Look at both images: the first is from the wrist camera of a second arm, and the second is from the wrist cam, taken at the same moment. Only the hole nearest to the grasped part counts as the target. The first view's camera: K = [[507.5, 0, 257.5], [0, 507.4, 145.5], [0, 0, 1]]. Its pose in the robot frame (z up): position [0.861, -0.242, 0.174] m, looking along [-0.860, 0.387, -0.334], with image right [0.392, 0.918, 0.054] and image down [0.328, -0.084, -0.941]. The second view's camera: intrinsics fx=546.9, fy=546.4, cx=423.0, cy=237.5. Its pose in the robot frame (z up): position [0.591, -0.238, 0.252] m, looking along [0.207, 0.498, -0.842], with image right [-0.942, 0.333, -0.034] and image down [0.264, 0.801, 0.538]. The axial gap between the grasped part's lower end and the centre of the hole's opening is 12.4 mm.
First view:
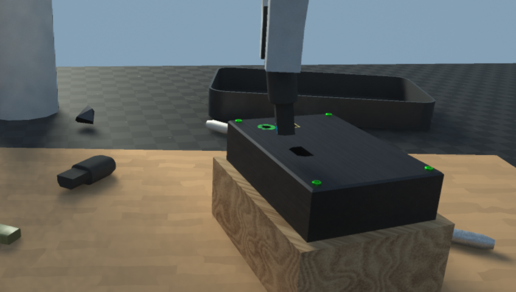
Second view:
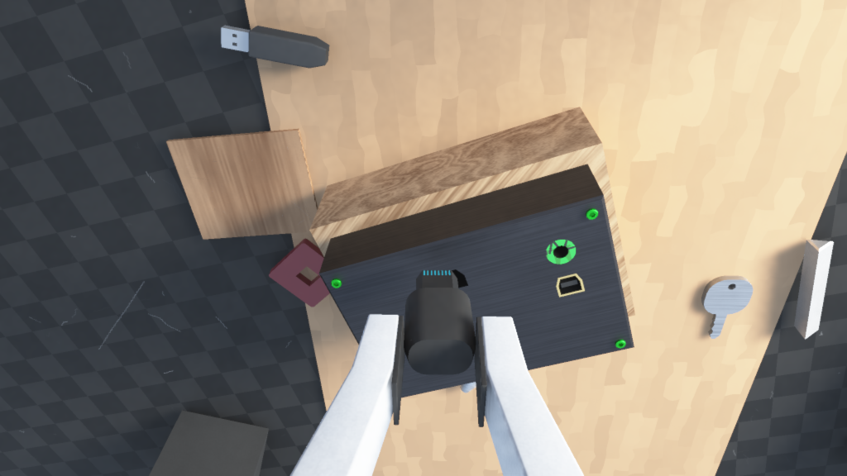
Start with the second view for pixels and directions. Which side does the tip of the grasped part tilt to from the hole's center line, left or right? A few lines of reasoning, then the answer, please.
Tip at (436, 280)
30 mm back along its center line: (439, 327)
If it were straight, that would be at (435, 337)
The difference has a component of 3.6 px right
At about 3.14 px/mm, that's 3.6 / 3.14 = 1.1 mm
Its rear end leans asin(1.1 / 30) = 2° that way, so its tip points left
Answer: Left
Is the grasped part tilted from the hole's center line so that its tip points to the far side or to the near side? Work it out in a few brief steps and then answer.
If it were straight, the grasped part would be seen about 37° from end-on
It's seen about 30° from end-on
Its rear end leans 37 - 30 = 7° to the near side, so its tip points to the far side
Answer: Far side
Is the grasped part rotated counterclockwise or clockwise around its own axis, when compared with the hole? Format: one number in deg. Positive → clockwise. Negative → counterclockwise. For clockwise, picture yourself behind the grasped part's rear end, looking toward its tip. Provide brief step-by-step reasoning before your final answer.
Across its tip, its midline runs from (416, 280) to (457, 280)
Matched to the hole, that would run from (417, 286) to (456, 274)
So it's rolled about 19° clockwise
Answer: 19
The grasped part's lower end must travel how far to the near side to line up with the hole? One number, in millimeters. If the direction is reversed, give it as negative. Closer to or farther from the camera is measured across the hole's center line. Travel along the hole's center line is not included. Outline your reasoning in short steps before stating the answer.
The second view: tip at (436, 280), hole at (446, 281)
The first view: tip at (284, 131), hole at (300, 151)
Let g be the gap along the axis, d the offset away from the second view's camera, and s the offset to the right in the second view
s ≈ -3.7 mm
In the second view it looks -0.4 mm out along the axis: 0.6 g + 0.8 d + 0.01 s = -0.4
In the first view it looks 9.9 mm out along the axis: 0.94 g + 0.06 d + 0.33 s = 9.9
Solving: g = 12.5 mm, d = -9.8 mm
Answer: -9.8
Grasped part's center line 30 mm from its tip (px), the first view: (281, 75)
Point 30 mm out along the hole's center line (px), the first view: (304, 98)
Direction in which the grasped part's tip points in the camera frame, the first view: [0.08, 0.95, 0.31]
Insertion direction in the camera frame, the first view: [-0.05, 0.94, 0.33]
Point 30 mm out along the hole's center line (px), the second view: (446, 333)
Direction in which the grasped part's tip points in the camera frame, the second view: [0.00, -0.43, 0.90]
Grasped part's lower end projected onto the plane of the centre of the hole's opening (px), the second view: (437, 261)
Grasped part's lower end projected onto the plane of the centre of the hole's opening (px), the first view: (283, 153)
